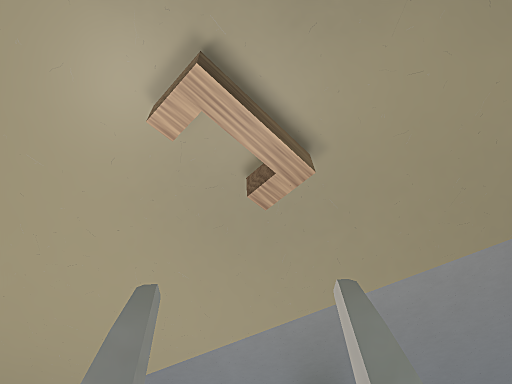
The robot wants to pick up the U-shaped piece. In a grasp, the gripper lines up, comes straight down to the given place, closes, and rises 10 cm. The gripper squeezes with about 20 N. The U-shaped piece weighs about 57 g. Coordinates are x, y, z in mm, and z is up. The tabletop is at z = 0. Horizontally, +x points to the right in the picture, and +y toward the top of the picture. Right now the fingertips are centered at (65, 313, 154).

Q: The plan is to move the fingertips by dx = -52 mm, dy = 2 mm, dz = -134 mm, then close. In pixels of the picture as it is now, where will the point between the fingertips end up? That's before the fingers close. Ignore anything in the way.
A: (163, 117)

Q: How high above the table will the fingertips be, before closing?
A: 20 mm

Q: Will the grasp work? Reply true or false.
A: false

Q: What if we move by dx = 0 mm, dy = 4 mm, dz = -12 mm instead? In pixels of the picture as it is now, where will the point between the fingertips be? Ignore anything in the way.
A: (246, 255)

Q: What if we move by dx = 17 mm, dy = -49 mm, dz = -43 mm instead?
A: (278, 273)
